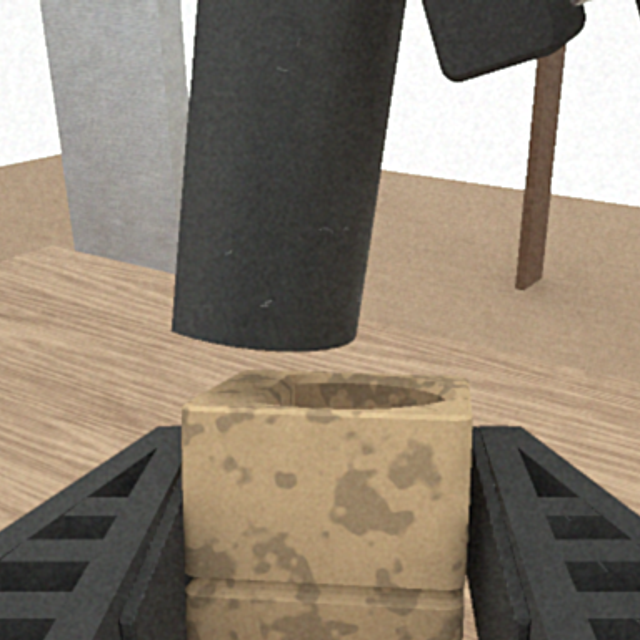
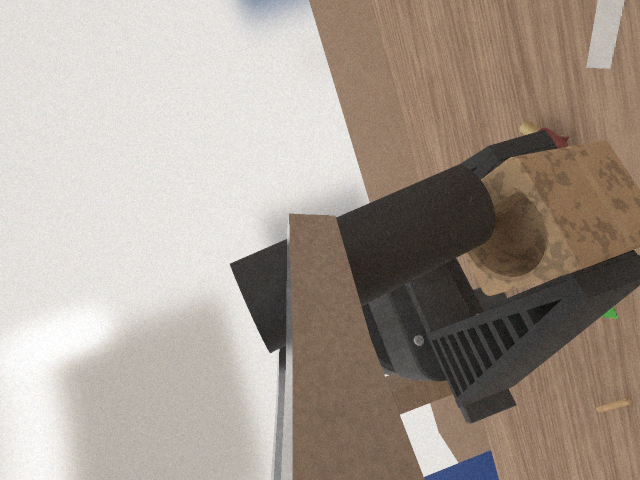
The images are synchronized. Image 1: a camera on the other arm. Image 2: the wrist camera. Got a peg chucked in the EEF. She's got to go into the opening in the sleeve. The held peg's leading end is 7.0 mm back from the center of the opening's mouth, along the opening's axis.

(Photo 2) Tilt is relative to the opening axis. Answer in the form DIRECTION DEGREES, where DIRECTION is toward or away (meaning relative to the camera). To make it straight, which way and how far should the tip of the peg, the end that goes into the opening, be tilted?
away 6
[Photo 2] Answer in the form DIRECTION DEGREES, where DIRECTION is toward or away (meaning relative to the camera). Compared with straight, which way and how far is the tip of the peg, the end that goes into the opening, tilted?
toward 6
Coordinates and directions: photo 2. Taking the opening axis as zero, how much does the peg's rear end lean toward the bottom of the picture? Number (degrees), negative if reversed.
10
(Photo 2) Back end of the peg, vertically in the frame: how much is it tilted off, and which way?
10°, down
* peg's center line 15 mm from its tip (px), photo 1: (267, 171)
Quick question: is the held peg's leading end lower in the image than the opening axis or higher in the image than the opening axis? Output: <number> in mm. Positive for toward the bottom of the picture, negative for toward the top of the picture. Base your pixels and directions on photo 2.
-9.0
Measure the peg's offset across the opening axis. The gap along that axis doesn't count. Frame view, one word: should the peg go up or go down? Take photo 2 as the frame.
down
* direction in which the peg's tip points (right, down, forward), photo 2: [0.89, -0.40, 0.23]
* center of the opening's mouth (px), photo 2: (497, 233)
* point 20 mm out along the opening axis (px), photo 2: (430, 252)
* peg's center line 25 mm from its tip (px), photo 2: (369, 246)
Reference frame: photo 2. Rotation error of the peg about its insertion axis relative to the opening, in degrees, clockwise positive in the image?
-4
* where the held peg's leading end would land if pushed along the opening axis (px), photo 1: (252, 386)
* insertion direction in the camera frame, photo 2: [0.92, -0.22, 0.33]
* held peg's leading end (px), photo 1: (251, 319)
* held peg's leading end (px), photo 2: (457, 205)
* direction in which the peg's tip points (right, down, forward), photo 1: [-0.15, 0.93, 0.35]
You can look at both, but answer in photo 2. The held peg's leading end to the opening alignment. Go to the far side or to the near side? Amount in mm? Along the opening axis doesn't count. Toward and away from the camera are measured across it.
near side, 2.5 mm
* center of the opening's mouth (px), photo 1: (340, 389)
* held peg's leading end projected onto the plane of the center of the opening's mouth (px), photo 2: (479, 200)
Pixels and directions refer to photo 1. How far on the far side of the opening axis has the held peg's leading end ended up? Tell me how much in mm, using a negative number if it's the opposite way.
1.3
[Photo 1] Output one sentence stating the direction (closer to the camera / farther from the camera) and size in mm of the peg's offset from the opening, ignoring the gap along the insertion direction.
The peg is 1.3 mm farther from the camera.
